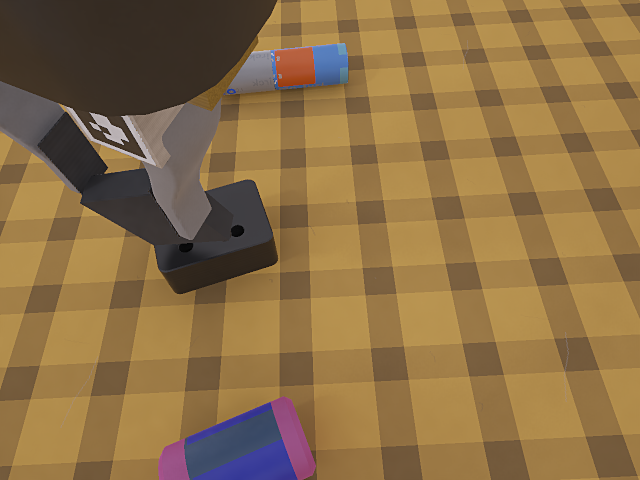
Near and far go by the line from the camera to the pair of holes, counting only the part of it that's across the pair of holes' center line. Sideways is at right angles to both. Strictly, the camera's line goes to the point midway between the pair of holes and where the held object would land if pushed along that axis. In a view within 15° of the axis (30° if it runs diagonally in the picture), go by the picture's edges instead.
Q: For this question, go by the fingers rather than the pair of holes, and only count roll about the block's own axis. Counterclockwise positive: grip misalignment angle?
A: +19.8°
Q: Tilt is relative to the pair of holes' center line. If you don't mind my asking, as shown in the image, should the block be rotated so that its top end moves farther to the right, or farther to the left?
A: Its top end should move 20.3° farther to the right.
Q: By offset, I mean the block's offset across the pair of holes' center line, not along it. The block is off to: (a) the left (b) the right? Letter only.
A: a
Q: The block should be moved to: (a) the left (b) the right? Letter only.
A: b
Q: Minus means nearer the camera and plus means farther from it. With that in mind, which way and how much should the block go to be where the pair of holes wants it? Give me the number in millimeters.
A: +3 mm
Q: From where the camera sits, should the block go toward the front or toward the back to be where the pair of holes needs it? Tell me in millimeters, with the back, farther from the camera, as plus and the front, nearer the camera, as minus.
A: +3 mm
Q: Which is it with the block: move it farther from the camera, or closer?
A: Move it farther from the camera, 3 mm.
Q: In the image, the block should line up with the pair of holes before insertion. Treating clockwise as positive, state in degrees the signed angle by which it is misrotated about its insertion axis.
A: +26.1°
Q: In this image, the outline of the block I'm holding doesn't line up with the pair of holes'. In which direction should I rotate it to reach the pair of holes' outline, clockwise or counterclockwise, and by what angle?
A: Counterclockwise, 26.1°.
